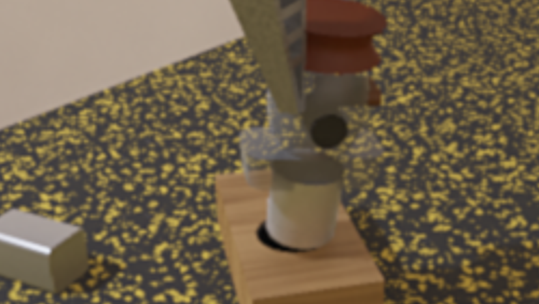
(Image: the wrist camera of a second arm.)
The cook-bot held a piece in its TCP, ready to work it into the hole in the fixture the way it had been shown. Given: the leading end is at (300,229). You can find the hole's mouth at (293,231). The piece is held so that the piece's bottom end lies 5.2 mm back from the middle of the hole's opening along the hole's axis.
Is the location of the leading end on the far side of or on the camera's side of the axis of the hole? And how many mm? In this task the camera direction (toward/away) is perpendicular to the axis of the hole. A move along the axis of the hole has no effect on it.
Camera's side, 6.5 mm
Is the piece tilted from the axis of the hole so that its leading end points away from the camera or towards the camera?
Away
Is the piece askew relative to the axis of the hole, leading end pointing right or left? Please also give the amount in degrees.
Left, 7 degrees
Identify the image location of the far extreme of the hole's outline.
(293,214)
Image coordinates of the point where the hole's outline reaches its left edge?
(258,232)
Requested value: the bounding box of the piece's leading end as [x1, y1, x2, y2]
[267, 210, 332, 248]
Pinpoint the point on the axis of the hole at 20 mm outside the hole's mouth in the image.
(293,184)
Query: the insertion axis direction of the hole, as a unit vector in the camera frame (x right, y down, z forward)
[0.00, 0.89, 0.46]
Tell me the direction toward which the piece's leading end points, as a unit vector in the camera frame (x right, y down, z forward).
[-0.12, 0.86, 0.50]
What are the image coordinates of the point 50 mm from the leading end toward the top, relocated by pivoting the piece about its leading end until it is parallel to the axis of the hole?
(299,99)
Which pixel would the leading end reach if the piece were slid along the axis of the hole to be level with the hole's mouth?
(300,241)
